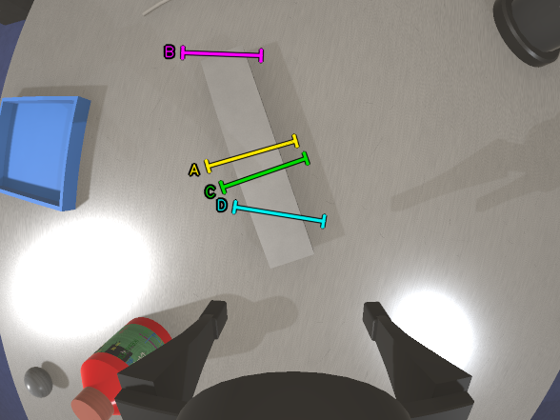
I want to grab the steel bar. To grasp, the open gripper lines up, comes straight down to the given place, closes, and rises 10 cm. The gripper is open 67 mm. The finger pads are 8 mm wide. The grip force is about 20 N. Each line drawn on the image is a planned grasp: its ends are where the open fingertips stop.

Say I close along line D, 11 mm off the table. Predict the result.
It swings in the fingers, since they grip too far from its center of mass.
